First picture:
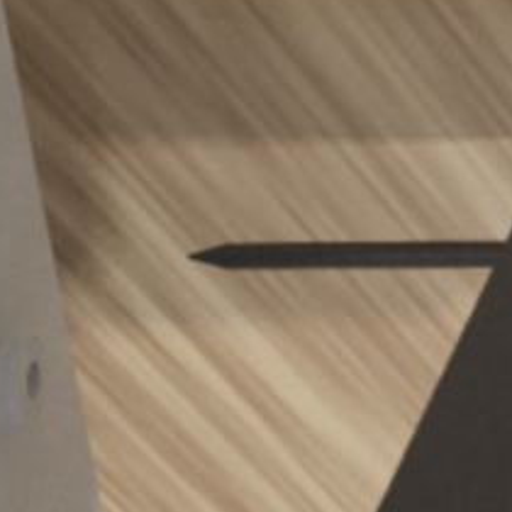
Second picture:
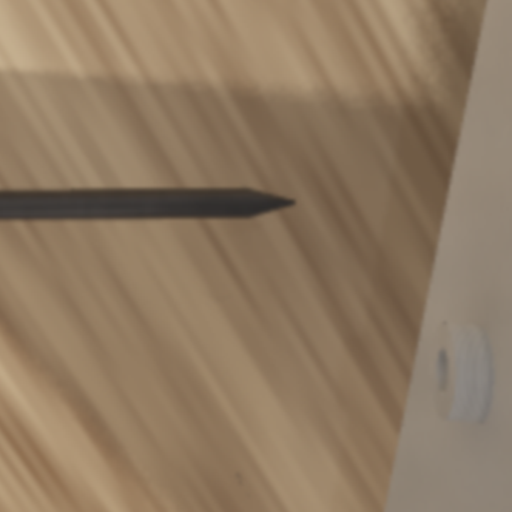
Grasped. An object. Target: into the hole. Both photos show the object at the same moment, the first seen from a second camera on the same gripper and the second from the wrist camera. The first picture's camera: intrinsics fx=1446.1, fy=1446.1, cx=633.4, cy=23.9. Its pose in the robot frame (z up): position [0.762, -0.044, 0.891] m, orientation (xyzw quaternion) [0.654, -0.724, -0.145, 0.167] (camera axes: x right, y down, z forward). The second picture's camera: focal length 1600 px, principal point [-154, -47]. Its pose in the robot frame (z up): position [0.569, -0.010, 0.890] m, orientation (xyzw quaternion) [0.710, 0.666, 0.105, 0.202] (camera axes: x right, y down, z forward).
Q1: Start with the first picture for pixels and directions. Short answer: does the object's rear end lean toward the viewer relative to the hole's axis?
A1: yes

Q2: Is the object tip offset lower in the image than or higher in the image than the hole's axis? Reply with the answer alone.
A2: higher

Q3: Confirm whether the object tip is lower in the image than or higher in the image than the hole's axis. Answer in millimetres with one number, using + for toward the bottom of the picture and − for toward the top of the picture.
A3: -13.0

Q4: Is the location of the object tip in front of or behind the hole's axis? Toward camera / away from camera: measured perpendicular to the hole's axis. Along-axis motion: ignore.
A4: behind

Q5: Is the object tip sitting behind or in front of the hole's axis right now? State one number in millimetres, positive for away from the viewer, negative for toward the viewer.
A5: 20.0
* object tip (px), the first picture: [186, 256]
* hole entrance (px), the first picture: [33, 379]
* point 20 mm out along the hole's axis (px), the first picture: [228, 374]
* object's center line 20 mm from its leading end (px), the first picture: [352, 255]
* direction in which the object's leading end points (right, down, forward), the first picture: [-1.00, 0.02, 0.04]
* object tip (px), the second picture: [295, 202]
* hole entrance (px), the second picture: [442, 370]
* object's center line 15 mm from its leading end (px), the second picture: [152, 203]
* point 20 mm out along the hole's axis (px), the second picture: [220, 352]
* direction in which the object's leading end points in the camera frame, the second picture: [1.00, -0.02, -0.04]
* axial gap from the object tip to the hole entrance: 10.2 mm
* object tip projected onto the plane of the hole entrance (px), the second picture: [395, 209]
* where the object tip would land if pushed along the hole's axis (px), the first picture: [100, 258]

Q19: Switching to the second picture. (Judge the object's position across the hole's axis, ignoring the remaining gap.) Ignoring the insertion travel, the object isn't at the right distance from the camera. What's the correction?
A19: Bring it closer to the camera.

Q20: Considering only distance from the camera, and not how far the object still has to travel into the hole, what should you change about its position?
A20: Move it closer to the camera
